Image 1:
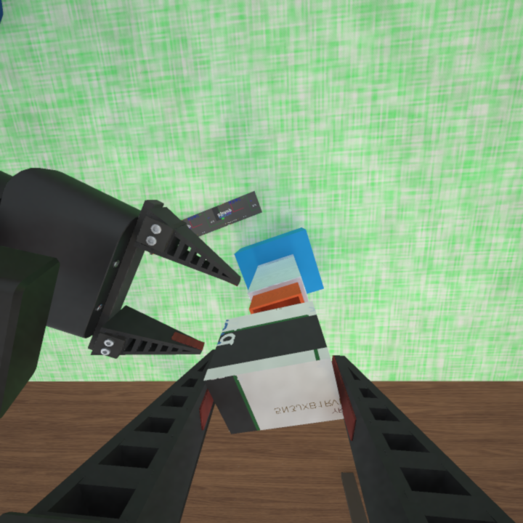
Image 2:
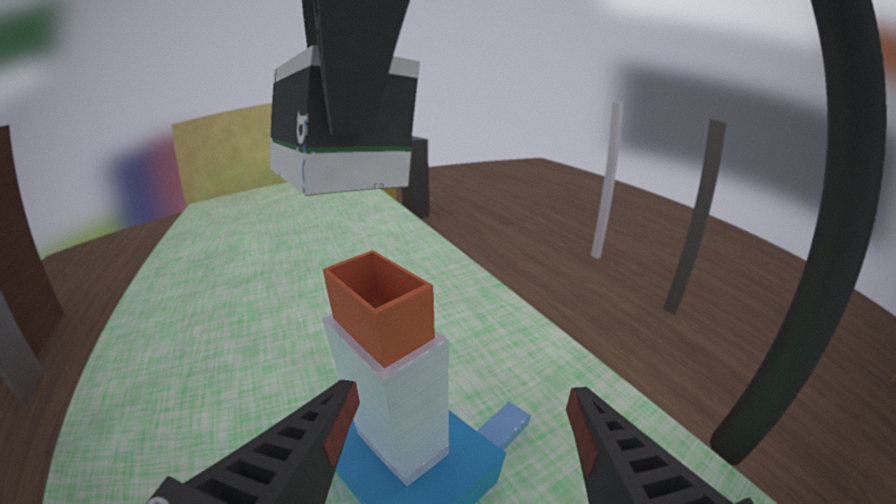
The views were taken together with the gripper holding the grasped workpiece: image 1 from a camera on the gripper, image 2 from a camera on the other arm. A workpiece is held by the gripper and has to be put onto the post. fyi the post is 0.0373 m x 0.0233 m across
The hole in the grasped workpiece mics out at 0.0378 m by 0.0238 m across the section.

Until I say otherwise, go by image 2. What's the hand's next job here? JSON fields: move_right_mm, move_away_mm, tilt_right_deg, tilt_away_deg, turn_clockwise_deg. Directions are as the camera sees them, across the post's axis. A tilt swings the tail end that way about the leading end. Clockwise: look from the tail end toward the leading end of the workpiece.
{"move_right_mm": 10.2, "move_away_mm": 3.8, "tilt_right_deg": -7, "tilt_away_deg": -2, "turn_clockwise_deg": -4}

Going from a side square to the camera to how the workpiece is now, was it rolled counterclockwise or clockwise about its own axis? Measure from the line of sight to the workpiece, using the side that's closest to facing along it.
counterclockwise

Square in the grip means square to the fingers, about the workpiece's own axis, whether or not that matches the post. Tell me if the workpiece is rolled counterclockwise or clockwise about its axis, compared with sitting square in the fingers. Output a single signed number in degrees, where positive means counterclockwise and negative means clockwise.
16
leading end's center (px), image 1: (275, 333)
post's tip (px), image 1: (280, 316)
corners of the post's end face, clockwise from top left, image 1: (248, 309), (301, 293), (311, 323), (260, 338)
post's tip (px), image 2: (373, 276)
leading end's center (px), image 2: (329, 176)
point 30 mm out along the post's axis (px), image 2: (364, 194)
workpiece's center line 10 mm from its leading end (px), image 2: (330, 142)
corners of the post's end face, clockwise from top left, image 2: (322, 268), (372, 249), (433, 285), (375, 313)
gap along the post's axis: 38 mm
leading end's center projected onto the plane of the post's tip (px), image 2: (345, 286)
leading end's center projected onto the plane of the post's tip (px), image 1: (276, 301)
